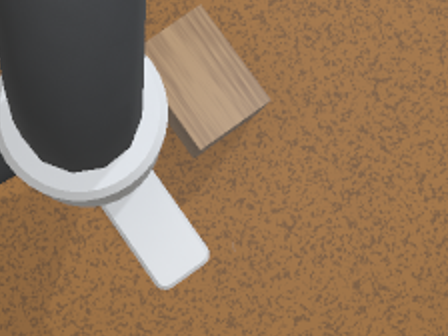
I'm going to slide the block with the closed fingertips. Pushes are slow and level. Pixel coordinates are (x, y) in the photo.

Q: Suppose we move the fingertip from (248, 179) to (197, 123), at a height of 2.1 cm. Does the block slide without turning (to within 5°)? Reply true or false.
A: false
